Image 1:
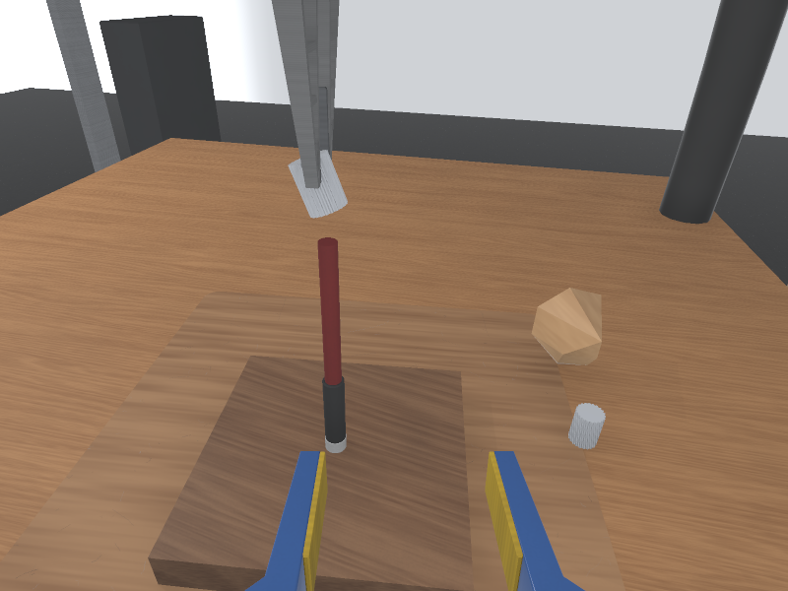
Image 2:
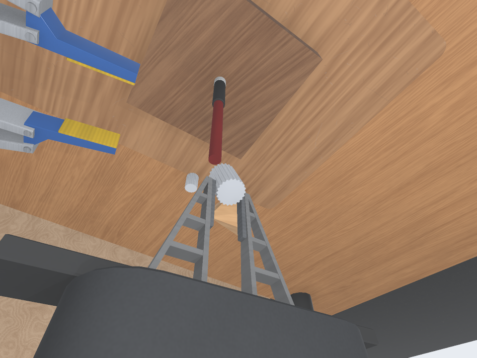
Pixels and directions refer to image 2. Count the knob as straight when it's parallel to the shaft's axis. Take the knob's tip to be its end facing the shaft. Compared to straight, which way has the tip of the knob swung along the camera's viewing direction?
Away from the camera
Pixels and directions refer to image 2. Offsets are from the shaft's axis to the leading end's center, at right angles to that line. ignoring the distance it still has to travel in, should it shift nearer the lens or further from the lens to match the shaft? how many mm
nearer the lens, 2.3 mm
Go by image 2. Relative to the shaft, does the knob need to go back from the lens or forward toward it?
Forward toward the lens, 2.3 mm.
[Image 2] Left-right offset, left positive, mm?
-4.5 mm
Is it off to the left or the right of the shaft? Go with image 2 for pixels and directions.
right
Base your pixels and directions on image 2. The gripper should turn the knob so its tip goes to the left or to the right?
So the tip goes to the right.
